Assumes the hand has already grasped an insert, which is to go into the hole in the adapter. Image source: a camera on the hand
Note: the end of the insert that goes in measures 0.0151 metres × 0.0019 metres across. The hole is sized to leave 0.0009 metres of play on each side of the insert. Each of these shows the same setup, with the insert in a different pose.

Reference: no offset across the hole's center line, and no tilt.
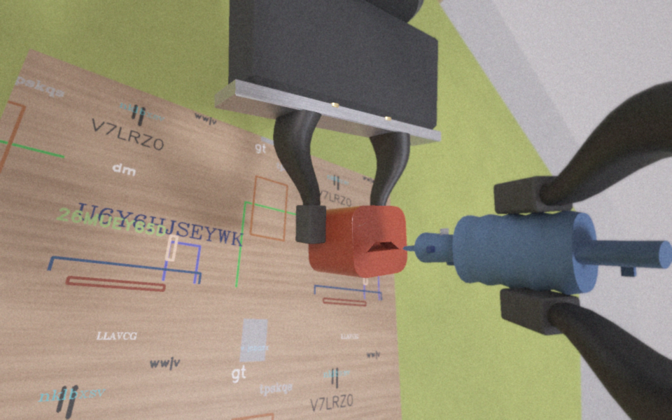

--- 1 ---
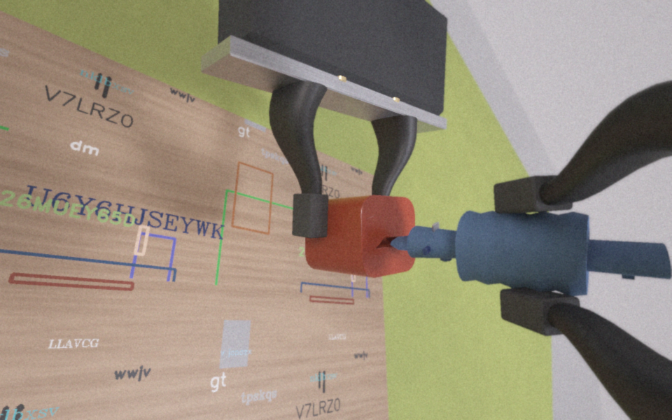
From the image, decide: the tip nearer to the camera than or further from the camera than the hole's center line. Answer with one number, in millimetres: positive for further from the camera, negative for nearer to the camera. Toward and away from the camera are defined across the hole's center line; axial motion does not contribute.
+0.1
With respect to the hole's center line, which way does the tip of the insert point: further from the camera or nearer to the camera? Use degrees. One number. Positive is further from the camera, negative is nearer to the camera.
-8
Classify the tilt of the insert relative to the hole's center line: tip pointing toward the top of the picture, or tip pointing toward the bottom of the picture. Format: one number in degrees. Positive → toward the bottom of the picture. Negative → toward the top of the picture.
-2

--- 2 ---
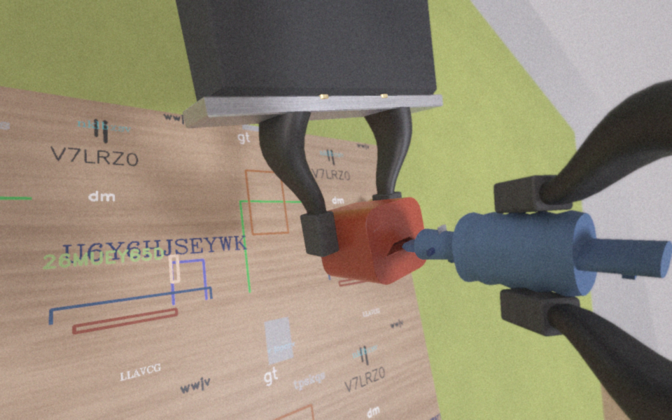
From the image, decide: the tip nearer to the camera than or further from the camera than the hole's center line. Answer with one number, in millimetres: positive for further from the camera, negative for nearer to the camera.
+2.6
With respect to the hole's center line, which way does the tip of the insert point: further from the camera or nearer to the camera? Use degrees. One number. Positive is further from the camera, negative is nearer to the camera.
-1
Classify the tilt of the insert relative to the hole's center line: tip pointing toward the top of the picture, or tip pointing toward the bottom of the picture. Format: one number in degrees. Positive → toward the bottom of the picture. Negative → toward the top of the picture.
-2

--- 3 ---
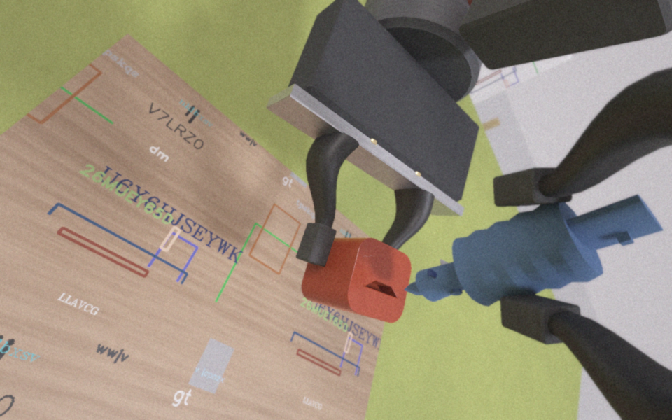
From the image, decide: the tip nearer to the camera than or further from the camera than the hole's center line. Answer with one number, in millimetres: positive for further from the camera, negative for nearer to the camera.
+2.6
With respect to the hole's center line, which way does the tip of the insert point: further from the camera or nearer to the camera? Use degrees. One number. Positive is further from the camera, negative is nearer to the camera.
0
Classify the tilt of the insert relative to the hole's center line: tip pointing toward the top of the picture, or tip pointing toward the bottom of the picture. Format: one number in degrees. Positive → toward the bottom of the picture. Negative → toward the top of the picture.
+22

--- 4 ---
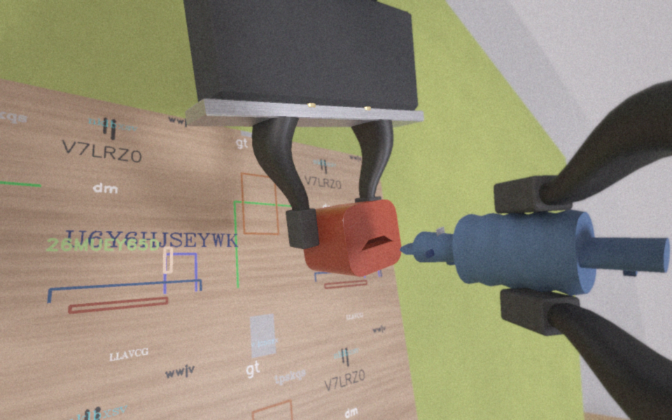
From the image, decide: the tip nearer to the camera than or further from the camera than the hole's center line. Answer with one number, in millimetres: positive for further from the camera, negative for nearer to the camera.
-0.9
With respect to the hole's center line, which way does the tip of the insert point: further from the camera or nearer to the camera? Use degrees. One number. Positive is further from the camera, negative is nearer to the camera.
-2
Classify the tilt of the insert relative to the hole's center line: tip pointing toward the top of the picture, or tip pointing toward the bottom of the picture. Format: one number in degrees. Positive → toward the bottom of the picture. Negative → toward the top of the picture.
0

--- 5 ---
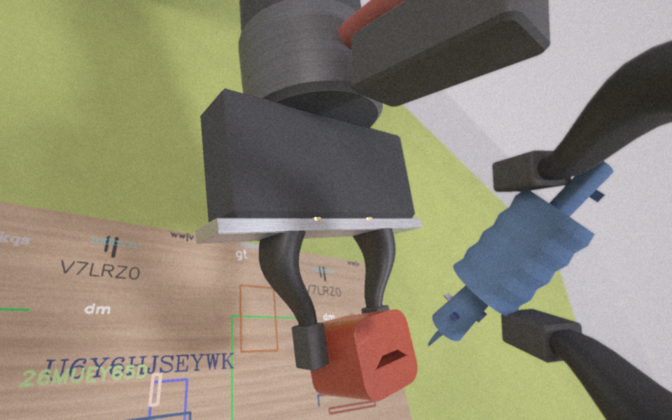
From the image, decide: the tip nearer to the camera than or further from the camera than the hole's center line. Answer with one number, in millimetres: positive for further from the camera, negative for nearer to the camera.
-6.5
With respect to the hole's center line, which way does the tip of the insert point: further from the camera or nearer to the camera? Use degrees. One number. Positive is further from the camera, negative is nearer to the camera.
-1
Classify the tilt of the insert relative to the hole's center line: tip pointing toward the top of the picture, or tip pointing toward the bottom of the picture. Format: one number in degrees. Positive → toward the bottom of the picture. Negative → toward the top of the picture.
+35

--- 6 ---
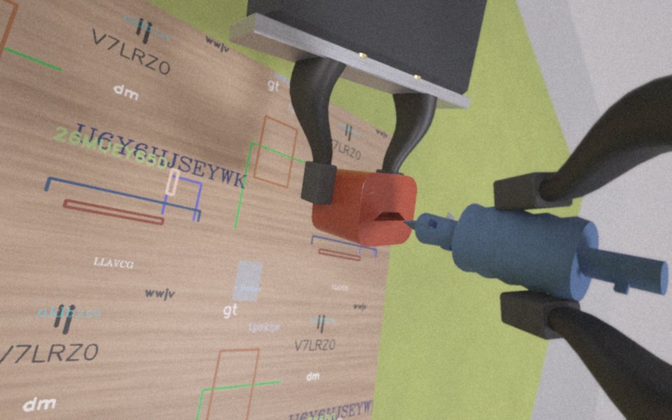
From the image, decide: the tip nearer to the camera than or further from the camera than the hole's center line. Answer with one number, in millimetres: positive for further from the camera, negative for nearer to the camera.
+1.1
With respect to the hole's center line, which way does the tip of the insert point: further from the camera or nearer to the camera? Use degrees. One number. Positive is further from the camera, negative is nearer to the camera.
-1
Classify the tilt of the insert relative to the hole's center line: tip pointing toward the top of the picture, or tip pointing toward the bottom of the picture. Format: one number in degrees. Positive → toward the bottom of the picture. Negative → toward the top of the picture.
+1

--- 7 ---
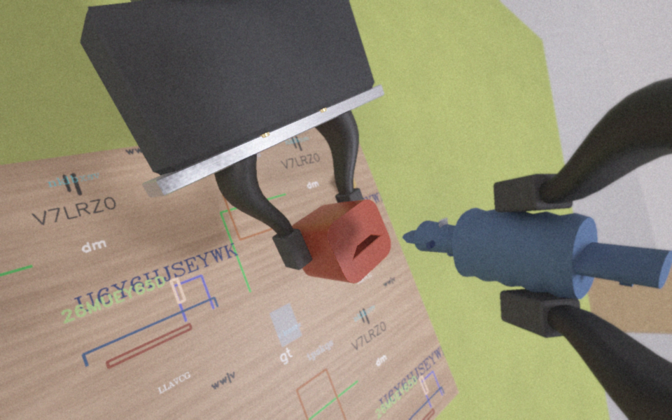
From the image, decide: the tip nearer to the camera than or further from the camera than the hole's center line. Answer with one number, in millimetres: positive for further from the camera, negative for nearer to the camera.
+1.0
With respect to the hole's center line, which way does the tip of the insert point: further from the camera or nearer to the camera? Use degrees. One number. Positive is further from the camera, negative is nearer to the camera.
-1
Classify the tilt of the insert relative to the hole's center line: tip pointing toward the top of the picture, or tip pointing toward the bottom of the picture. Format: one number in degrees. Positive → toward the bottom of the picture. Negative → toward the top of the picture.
-7
